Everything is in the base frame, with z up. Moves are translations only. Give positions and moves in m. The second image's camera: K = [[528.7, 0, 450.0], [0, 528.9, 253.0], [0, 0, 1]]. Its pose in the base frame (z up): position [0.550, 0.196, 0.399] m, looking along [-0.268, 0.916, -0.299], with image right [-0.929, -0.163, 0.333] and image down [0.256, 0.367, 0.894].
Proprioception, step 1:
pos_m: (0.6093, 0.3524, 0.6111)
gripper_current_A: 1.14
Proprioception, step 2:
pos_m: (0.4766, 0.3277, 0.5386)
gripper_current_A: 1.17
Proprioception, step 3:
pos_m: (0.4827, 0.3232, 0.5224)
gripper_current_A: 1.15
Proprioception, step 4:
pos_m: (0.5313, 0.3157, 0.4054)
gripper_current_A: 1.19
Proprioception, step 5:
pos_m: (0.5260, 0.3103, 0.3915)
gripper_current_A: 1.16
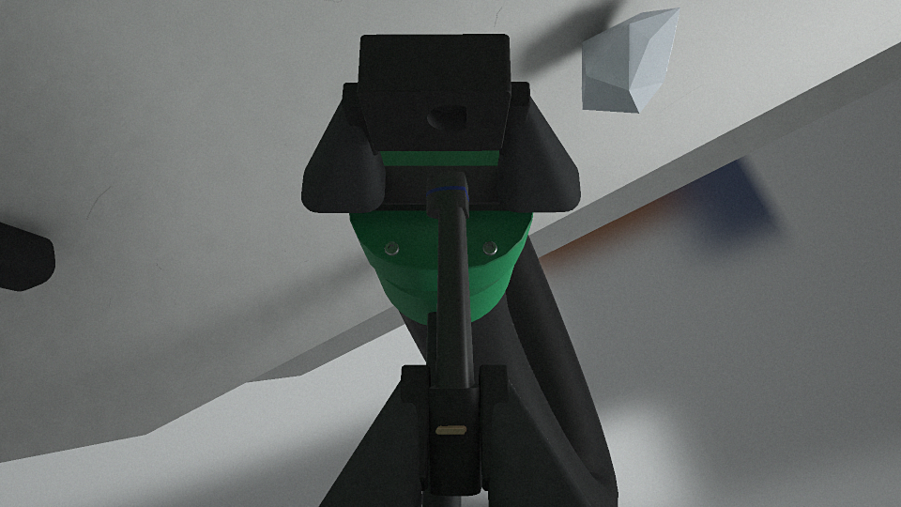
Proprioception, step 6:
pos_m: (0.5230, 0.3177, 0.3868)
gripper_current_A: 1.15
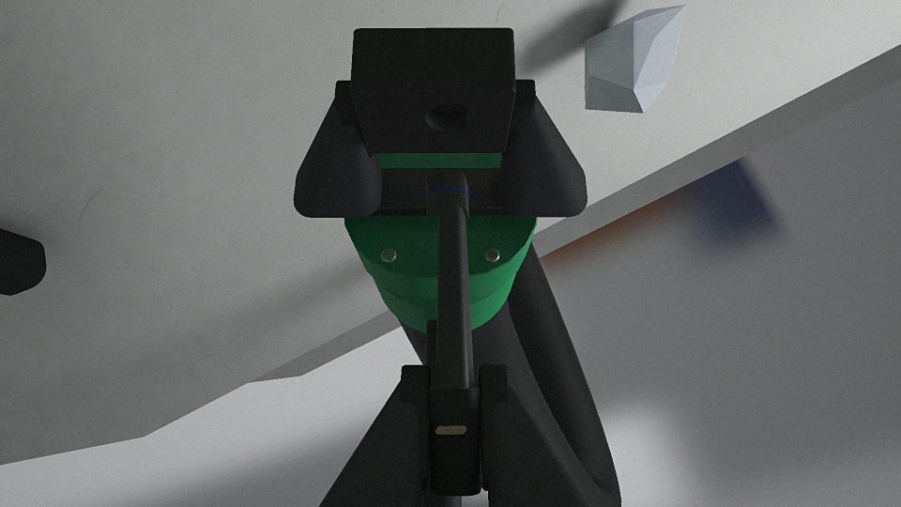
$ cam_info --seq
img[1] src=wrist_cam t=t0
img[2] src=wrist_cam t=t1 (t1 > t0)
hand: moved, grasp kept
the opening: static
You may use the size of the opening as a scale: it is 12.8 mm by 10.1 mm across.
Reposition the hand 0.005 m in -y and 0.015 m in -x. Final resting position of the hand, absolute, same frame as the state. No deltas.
(0.5080, 0.3127, 0.3868)

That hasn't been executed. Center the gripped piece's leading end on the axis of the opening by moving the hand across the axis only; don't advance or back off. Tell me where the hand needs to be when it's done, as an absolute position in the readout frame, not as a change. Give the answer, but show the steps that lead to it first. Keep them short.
Now at (0.5230, 0.3177, 0.3868)
Move by (0.0012, -0.0063, 0.0002)
x: 0.5230 + 0.0012 = 0.5242
y: 0.3177 - 0.0063 = 0.3114
z: 0.3868 + 0.0002 = 0.3870
=> (0.5242, 0.3114, 0.3870)

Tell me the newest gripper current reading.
1.15 A

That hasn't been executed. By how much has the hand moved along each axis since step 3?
(0.0403, -0.0055, -0.1356)
